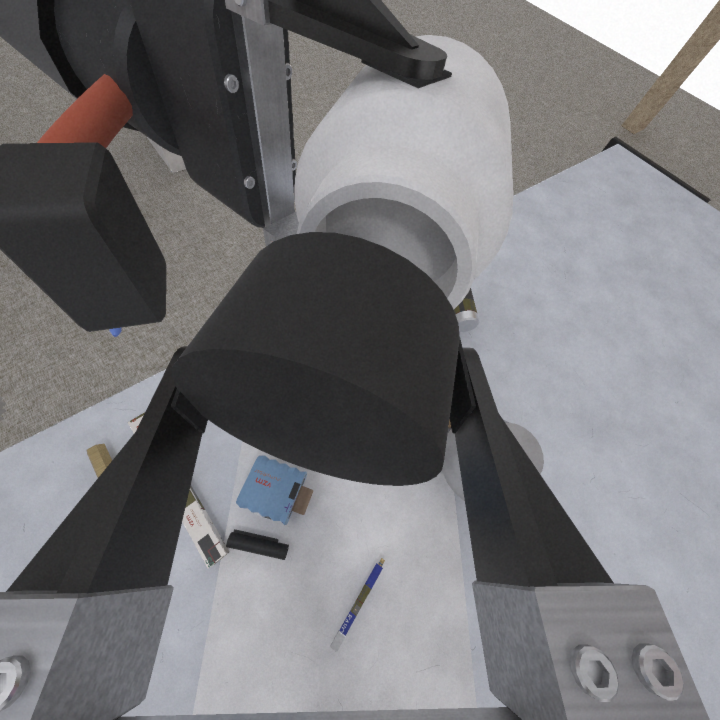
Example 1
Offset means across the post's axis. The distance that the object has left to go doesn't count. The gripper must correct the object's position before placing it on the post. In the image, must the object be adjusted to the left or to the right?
To the right

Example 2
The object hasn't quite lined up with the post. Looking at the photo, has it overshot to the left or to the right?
It has overshot to the left.

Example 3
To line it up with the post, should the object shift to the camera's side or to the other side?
the camera's side

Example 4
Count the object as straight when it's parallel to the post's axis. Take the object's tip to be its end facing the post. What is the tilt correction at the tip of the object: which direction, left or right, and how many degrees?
Left, 2.1°

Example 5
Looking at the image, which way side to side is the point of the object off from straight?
Right
